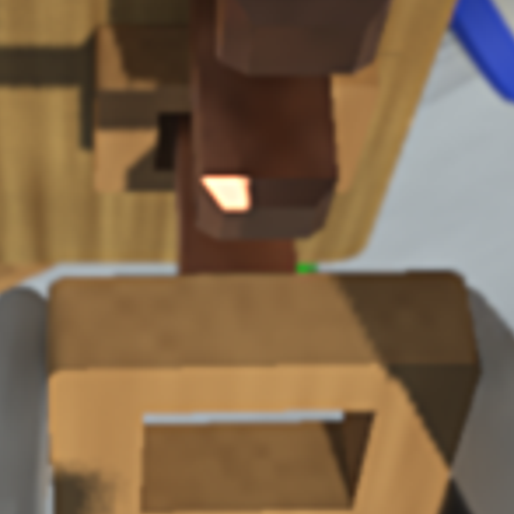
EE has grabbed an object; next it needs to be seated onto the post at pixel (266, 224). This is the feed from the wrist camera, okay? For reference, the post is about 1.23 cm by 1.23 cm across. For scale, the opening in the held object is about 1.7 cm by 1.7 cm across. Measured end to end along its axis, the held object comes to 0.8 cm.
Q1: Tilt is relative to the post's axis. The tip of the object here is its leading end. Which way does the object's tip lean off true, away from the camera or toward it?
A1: Away
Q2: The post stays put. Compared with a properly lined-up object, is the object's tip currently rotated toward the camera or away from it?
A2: The tip is rotated 11° away from the camera.
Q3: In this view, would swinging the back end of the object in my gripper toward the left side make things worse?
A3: No
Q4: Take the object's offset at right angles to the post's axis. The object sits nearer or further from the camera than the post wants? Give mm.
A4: Nearer, 16.3 mm.
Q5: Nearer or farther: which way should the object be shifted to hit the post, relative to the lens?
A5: Farther
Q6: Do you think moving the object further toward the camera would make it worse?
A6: Yes
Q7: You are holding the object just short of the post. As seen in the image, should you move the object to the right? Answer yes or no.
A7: Yes
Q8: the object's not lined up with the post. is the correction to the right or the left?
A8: to the right
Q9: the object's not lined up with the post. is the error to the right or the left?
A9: to the left
